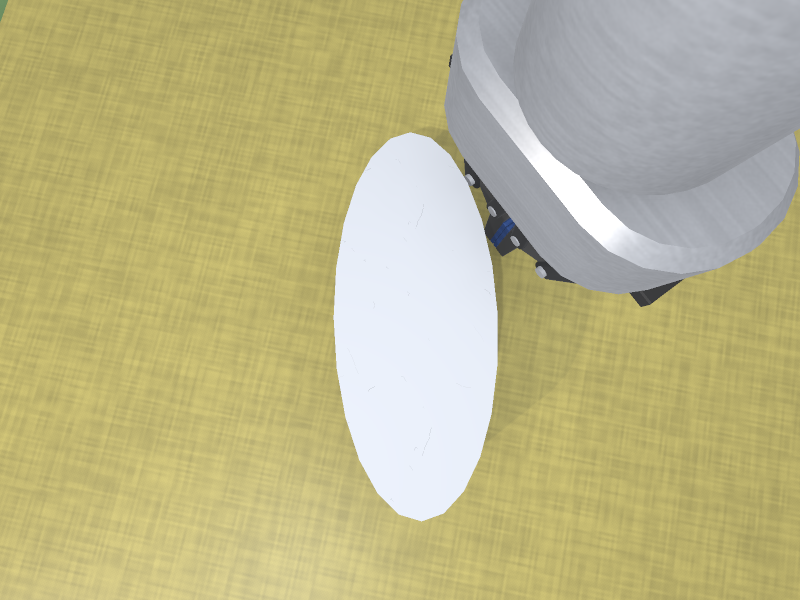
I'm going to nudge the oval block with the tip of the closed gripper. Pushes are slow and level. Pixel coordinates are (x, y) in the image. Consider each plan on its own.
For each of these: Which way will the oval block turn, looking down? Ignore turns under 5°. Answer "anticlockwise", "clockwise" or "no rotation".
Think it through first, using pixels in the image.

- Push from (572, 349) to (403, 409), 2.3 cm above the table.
Center of mass: (413, 320)
Looking along the push, its line passes 3.1 cm left of the center of mass.
Pushing on the left turns it clockwise.
Answer: clockwise

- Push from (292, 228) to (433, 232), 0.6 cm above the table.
Center of mass: (413, 320)
Looking along the push, its line passes 4.1 cm left of the center of mass.
Pushing on the left turns it clockwise.
Answer: clockwise
